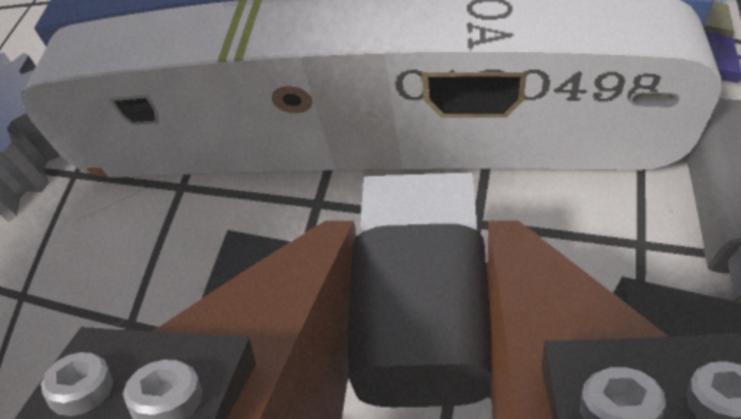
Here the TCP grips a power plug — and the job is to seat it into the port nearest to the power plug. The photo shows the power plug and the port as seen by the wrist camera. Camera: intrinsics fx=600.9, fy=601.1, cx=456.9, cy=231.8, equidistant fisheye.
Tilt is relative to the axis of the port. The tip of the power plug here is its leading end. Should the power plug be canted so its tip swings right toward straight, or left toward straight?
Right
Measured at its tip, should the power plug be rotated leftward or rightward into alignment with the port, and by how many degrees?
Rightward, 2.4°
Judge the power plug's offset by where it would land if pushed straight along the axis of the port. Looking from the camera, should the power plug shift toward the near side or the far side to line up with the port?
Far side
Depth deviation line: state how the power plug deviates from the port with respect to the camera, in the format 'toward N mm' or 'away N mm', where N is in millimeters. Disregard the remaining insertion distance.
toward 6.2 mm
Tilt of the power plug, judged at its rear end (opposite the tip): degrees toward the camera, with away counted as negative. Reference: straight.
7.6°
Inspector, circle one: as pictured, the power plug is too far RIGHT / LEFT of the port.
Left
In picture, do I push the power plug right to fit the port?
Yes
